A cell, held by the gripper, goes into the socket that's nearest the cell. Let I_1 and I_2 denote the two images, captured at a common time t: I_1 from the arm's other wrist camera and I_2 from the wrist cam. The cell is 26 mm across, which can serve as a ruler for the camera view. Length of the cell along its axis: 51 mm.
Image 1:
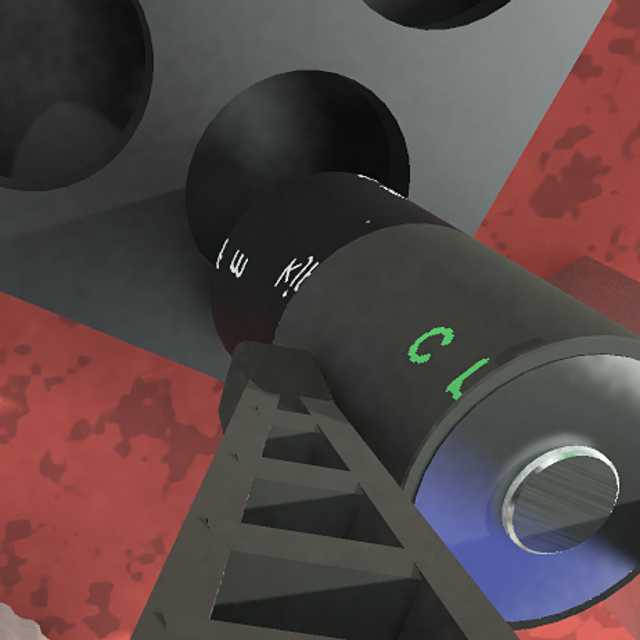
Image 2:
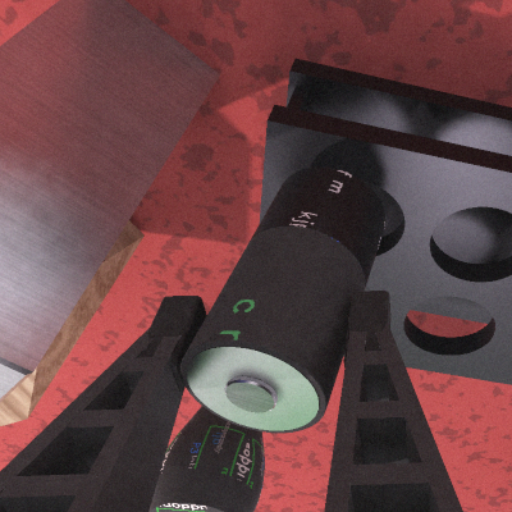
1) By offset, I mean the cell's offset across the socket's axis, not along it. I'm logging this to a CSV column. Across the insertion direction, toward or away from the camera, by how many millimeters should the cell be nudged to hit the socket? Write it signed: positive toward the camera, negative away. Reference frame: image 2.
-8
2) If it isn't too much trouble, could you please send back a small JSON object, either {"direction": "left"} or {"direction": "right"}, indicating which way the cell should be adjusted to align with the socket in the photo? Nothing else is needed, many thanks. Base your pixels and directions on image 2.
{"direction": "right"}
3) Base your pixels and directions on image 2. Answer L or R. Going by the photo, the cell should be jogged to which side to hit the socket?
R
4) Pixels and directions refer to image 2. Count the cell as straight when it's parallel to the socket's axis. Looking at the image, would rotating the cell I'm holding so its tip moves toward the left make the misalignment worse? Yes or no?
No
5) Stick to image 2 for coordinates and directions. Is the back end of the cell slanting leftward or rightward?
It slants leftward.
